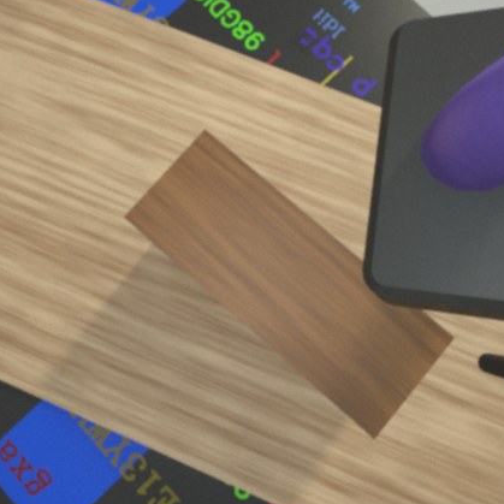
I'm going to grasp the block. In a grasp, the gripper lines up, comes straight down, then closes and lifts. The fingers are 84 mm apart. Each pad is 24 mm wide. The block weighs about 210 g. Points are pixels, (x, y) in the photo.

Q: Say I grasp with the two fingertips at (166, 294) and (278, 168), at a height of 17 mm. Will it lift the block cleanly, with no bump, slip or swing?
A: Yes.
